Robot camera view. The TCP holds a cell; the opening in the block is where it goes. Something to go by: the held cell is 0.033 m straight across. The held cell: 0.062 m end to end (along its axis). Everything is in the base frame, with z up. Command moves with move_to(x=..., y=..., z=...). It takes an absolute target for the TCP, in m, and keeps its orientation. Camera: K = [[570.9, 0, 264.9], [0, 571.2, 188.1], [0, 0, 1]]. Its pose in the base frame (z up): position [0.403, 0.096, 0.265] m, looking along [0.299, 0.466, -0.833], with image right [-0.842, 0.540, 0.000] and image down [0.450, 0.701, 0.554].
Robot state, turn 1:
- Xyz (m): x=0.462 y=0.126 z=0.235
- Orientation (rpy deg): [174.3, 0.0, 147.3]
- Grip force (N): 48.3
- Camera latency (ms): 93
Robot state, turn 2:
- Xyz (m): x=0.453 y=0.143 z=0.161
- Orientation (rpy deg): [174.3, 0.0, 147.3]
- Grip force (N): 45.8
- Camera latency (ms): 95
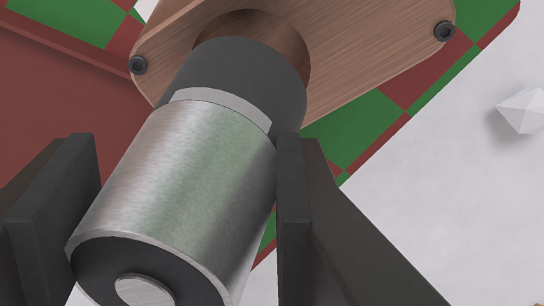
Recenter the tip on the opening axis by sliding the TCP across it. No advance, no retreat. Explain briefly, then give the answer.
Now at x=0.453 y=0.143 z=0.161
Move by x=0.000 y=0.002 z=0.000
x: 0.453 + 0.000 = 0.453
y: 0.143 + 0.002 = 0.145
z: 0.161 + 0.000 = 0.161
=> move_to(x=0.453, y=0.145, z=0.161)
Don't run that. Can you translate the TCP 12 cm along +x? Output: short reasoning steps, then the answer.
Now at x=0.453 y=0.143 z=0.161
Move by x=0.120 y=0.000 z=0.000
x: 0.453 + 0.120 = 0.573
y: 0.143 + 0.000 = 0.143
z: 0.161 + 0.000 = 0.161
=> move_to(x=0.573, y=0.143, z=0.161)
